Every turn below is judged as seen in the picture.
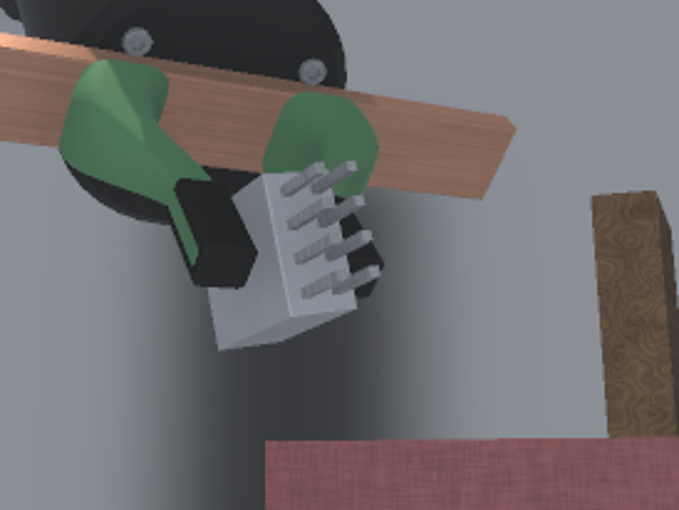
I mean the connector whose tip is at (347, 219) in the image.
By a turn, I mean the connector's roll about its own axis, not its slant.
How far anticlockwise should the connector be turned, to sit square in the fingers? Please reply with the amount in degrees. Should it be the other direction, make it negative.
-10
